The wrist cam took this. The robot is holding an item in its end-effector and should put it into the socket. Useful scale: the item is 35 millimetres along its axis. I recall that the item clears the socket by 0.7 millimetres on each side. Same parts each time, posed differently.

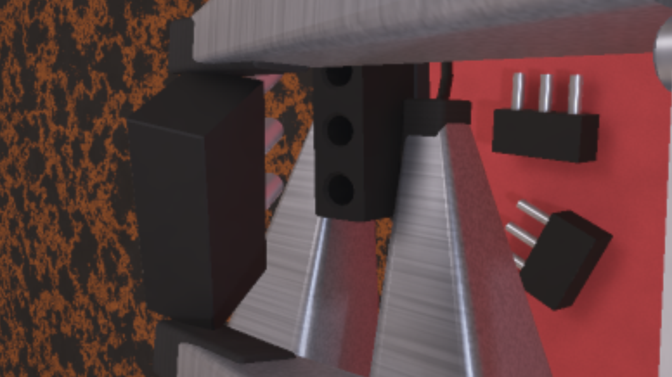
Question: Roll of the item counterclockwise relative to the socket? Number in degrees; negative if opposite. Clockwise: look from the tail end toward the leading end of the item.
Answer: -16

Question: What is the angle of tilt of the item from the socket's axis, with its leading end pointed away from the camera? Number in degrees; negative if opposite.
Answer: +11

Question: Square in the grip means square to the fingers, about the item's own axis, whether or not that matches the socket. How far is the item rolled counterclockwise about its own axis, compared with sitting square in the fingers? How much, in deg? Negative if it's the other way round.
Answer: -11
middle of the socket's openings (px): (337, 131)
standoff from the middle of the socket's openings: 22 mm

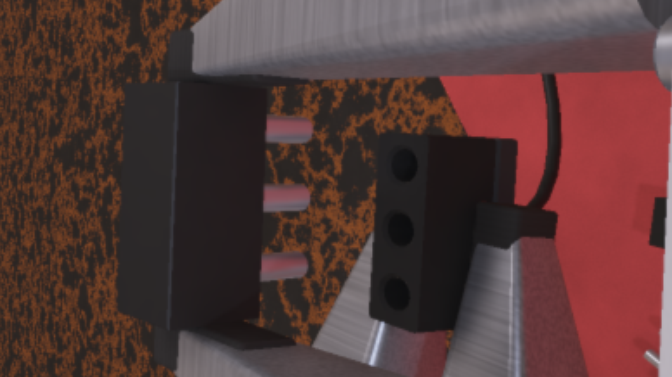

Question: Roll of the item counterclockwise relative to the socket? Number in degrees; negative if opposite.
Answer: +1

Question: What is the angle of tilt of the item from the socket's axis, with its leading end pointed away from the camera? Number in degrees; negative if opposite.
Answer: +10

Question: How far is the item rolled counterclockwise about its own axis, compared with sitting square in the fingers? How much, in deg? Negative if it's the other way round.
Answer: 0
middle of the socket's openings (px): (397, 229)
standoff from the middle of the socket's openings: 21 mm

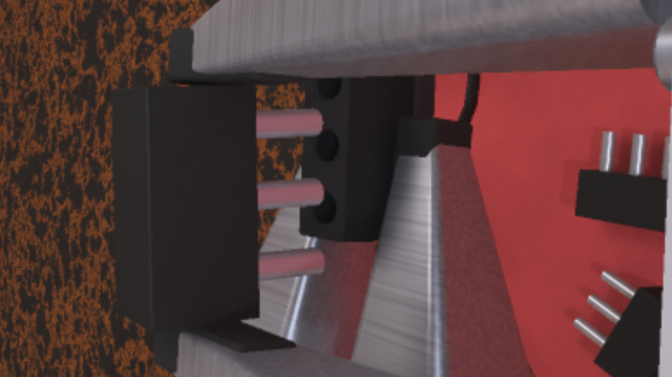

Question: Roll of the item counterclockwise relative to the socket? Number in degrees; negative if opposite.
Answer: -1

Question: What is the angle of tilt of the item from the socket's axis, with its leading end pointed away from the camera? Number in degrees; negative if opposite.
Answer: -5

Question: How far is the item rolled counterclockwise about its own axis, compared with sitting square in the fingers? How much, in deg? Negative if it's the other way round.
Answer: 0
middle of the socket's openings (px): (324, 145)
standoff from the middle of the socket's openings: 12 mm

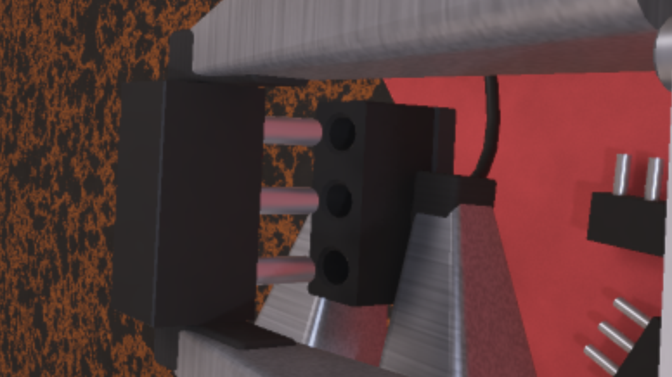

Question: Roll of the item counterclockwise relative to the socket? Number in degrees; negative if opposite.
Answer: 0

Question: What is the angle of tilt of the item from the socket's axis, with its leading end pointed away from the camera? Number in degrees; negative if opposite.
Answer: 0

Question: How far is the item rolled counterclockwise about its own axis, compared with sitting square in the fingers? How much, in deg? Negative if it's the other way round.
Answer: 0
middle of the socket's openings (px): (335, 200)
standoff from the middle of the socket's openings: 6 mm

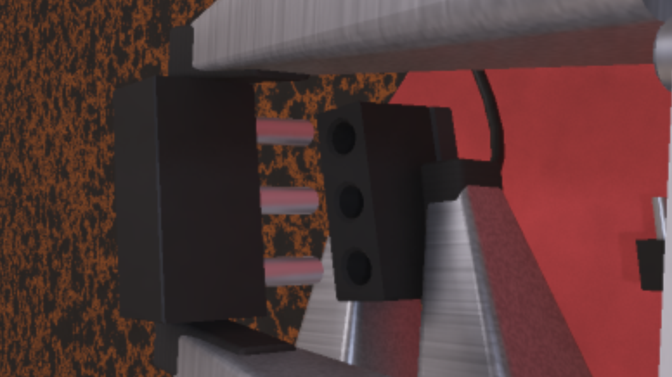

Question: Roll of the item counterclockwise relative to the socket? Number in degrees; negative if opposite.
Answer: -3

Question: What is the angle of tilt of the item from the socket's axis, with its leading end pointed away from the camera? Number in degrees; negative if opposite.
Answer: +3

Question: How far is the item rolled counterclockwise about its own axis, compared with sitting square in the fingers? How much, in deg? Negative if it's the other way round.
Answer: +9
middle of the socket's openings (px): (348, 202)
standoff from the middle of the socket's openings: 11 mm

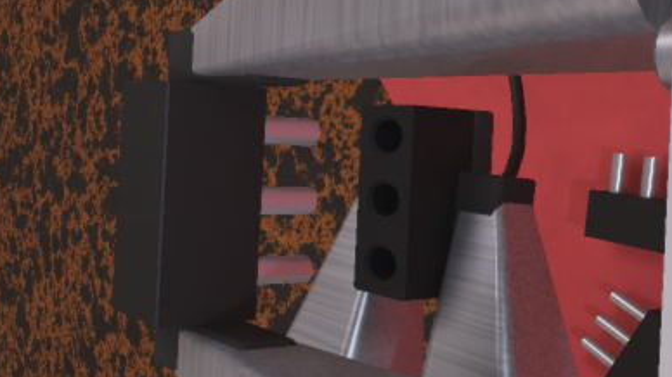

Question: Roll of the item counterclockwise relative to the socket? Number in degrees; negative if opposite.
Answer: 0

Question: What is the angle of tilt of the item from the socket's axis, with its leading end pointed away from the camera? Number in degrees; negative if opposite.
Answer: 0

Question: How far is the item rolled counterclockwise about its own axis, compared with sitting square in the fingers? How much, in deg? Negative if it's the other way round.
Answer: 0
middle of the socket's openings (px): (382, 199)
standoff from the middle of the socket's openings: 19 mm

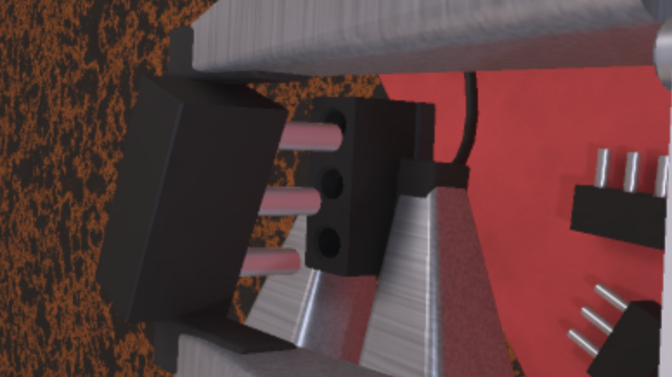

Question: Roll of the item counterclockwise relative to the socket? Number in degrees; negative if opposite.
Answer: -21

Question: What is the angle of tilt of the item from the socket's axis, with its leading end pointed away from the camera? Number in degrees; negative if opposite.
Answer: -2

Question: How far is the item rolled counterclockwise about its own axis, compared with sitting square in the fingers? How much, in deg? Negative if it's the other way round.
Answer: -21
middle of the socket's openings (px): (329, 184)
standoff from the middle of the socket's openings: 20 mm

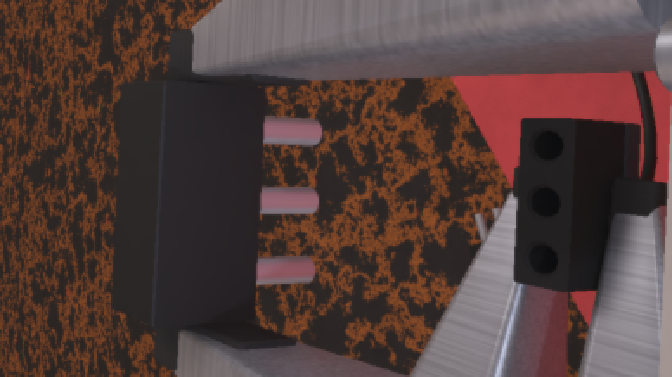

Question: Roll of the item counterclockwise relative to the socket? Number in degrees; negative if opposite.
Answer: 0

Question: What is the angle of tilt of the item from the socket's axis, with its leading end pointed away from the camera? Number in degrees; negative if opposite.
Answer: 0

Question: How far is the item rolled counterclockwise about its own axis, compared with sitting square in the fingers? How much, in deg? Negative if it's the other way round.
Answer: 0
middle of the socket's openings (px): (543, 202)
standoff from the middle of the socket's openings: 65 mm
